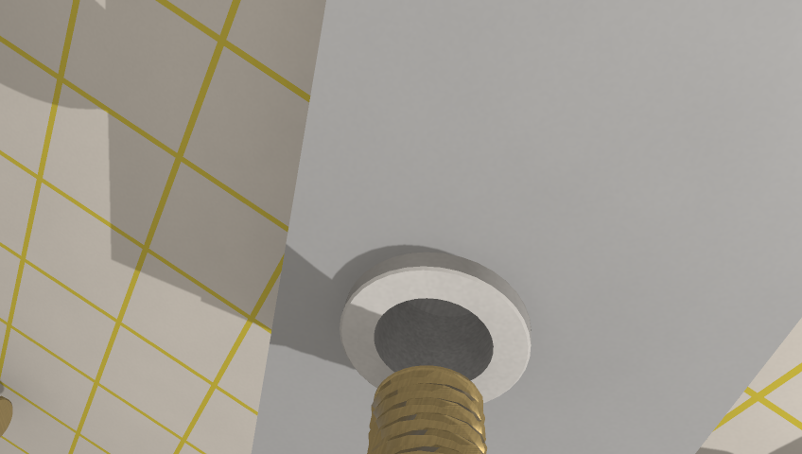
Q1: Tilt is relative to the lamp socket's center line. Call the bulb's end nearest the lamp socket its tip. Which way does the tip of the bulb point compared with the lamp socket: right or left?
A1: Left
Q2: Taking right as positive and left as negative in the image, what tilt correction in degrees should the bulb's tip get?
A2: 7°
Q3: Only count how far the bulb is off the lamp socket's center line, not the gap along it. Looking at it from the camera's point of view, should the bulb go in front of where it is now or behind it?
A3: front
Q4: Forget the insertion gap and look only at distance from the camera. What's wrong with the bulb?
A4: Too far from the camera.
